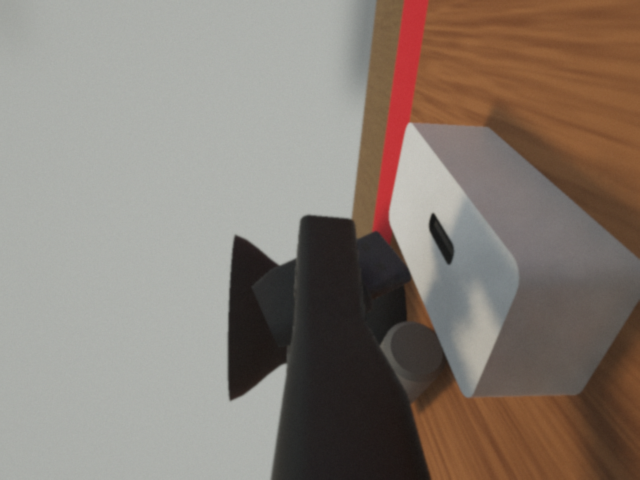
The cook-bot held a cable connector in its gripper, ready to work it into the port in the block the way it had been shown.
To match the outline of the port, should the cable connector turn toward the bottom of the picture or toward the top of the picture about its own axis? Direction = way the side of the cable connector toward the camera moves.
up
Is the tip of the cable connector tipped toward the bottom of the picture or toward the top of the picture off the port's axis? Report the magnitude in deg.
25° up
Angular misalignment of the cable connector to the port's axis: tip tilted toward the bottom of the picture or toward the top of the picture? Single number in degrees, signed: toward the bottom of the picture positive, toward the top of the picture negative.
-25
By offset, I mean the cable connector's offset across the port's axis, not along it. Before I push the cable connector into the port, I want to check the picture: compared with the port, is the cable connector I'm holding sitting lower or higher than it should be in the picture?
lower
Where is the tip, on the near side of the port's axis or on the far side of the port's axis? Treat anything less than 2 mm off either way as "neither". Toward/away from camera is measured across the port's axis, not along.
far side
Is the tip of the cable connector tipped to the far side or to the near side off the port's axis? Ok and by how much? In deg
2° to the far side
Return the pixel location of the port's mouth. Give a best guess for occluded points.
[440, 237]
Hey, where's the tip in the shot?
[393, 254]
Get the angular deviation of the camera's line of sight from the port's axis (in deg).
68
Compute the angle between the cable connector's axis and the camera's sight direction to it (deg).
73
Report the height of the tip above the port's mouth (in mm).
10.8
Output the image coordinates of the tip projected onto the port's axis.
[396, 236]
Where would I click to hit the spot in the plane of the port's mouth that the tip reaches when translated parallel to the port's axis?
[435, 255]
